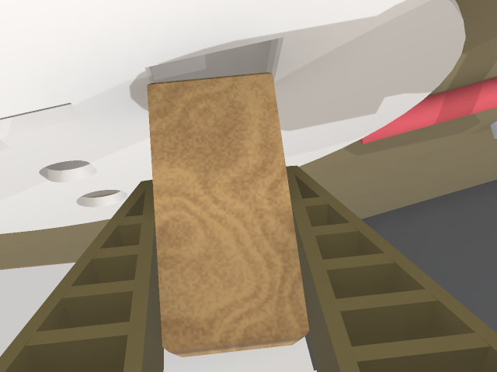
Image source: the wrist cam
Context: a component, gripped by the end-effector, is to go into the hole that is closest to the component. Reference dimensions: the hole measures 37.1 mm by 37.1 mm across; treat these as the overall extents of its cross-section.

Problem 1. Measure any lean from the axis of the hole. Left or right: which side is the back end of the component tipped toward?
Left

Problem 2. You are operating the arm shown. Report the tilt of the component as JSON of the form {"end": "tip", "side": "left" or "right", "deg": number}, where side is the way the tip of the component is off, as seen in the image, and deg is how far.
{"end": "tip", "side": "right", "deg": 7}

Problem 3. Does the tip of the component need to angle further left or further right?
Further left

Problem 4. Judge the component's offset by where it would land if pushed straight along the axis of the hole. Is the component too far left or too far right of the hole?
left

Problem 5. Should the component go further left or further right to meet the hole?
right

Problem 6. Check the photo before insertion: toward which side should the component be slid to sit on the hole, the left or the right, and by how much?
The right, 3.0 mm

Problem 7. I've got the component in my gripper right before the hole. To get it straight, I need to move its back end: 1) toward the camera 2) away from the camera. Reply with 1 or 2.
2

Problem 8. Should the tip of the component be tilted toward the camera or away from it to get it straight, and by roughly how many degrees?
Toward the camera, 9°
